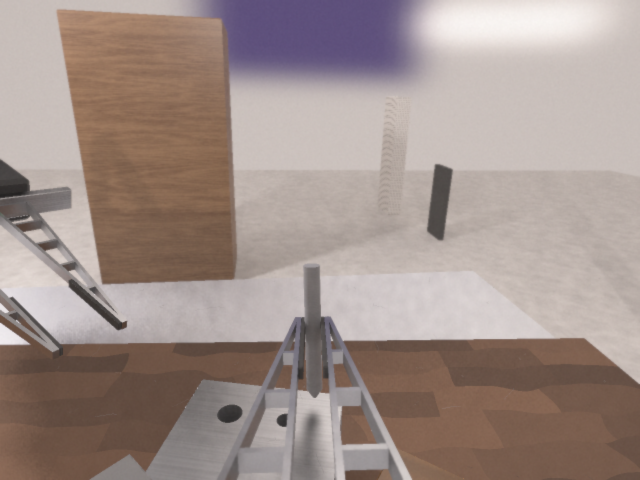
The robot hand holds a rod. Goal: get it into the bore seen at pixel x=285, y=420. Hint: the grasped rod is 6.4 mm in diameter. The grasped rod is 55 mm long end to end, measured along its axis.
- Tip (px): (314, 396)
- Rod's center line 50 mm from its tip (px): (311, 278)
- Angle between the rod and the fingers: 90°
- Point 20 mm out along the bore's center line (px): (285, 377)
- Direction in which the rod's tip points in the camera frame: [0.02, 0.98, 0.20]
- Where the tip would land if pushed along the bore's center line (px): (314, 405)
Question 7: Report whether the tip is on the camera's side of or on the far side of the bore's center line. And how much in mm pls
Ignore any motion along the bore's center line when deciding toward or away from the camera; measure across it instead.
Far side, 8.2 mm
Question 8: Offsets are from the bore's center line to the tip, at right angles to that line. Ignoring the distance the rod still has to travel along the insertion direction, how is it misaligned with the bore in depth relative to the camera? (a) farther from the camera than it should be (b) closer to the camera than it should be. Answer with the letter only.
a
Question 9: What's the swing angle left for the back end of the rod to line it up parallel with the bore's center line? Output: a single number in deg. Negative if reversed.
-2
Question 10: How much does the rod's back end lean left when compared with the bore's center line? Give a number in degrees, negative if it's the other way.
2
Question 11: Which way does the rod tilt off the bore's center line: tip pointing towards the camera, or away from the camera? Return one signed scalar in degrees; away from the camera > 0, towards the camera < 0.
-8
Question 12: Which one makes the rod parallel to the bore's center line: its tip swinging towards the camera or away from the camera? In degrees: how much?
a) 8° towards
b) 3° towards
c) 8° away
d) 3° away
c
